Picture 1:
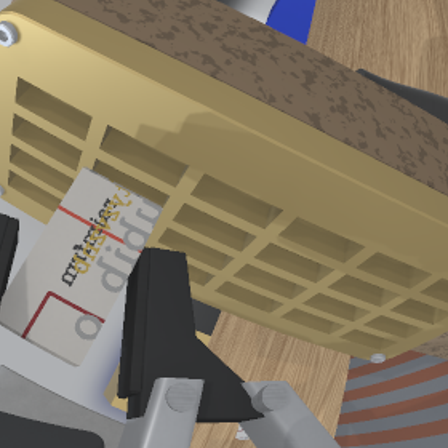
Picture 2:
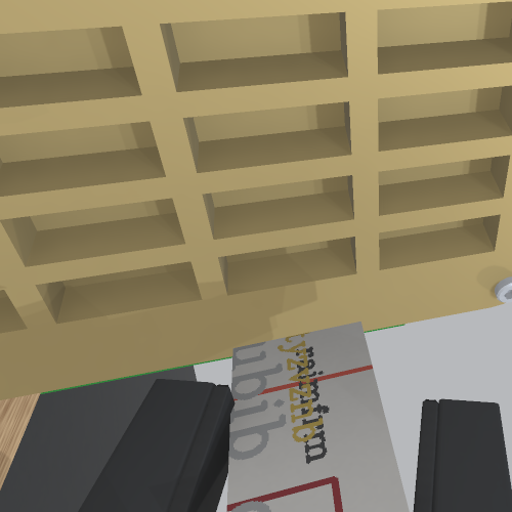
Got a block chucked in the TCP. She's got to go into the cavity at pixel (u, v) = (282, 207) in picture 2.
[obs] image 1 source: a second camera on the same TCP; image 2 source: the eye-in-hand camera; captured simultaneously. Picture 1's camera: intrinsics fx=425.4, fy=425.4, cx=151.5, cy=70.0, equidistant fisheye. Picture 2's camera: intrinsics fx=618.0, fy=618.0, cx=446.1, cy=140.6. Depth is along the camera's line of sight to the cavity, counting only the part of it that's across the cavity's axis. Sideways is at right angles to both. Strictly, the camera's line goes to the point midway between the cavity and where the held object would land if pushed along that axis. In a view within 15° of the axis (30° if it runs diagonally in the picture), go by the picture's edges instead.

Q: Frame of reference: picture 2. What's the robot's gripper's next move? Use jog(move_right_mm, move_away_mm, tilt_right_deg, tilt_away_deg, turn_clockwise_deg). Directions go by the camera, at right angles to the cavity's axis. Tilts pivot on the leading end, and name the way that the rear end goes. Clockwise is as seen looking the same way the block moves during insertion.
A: jog(-0.7, -14.5, 0, 16, 1)

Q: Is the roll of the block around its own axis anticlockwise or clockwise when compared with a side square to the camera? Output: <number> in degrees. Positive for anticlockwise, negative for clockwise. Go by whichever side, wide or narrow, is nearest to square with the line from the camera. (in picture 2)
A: 2
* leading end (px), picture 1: (122, 190)
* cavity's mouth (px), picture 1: (128, 187)
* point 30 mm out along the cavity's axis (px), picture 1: (68, 295)
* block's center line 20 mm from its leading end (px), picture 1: (69, 284)
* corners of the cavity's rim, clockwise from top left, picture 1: (95, 158), (170, 196), (159, 214), (89, 178)
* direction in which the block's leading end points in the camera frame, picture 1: [0.43, -0.70, 0.58]
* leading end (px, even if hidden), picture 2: (301, 349)
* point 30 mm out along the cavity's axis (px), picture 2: (301, 424)
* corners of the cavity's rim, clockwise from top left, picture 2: (202, 194), (352, 175), (354, 219), (213, 239)
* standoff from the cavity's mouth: 12.1 mm
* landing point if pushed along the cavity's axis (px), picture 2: (294, 278)
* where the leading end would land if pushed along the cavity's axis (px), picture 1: (145, 148)
